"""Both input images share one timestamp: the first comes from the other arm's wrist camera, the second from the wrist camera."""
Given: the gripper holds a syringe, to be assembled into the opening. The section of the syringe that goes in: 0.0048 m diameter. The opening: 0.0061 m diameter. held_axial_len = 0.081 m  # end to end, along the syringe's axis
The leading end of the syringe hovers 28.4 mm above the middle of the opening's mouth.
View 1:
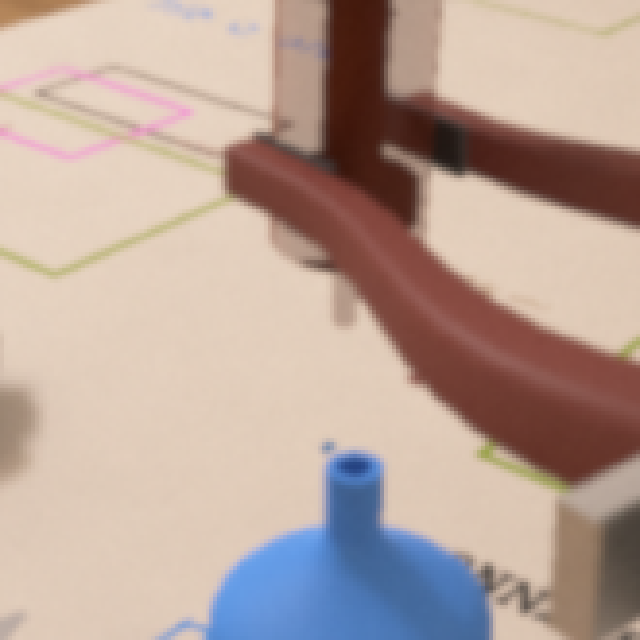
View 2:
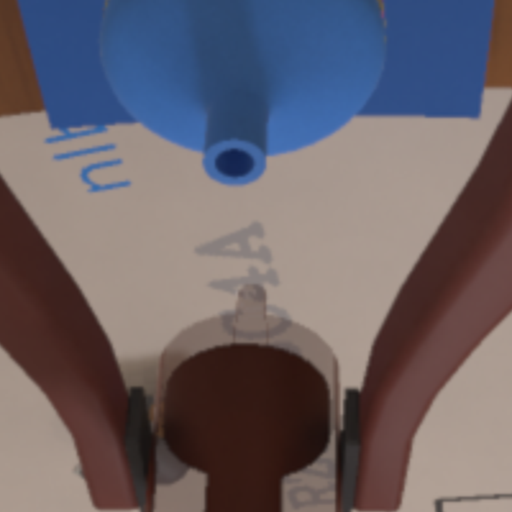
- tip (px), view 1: [343, 322]
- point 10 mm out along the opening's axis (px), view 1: [355, 414]
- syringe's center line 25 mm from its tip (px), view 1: [350, 176]
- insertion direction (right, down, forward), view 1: [-0.05, 0.89, 0.46]
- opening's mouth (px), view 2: [234, 163]
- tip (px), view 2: [252, 293]
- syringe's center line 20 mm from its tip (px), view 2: [247, 405]
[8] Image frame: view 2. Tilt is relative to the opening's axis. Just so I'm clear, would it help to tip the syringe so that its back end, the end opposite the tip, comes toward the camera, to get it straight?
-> No
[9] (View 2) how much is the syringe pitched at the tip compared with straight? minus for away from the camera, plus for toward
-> -3°
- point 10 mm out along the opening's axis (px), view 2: [231, 206]
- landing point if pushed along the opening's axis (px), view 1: [341, 476]
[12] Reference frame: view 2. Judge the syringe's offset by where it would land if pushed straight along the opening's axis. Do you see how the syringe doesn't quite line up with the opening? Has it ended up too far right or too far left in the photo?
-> It's ended up too far right.
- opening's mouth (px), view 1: [354, 466]
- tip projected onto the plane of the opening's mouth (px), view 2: [258, 159]
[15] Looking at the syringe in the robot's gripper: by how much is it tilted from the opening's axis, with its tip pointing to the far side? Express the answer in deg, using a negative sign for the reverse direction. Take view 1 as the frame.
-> +2
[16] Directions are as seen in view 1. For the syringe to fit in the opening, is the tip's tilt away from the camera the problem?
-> Yes
